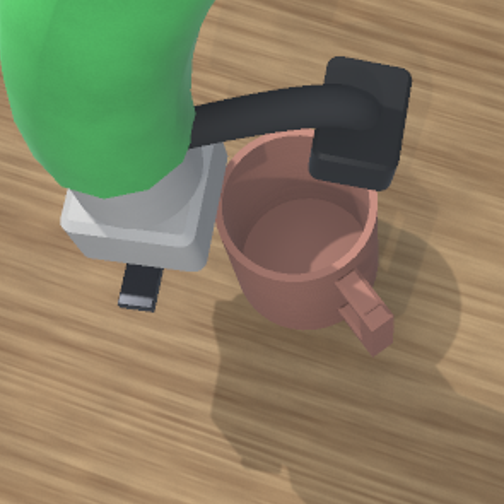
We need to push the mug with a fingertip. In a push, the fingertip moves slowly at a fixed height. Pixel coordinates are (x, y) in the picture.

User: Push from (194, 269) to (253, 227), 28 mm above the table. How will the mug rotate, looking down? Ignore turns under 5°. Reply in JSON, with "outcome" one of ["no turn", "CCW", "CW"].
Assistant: {"outcome": "CW"}
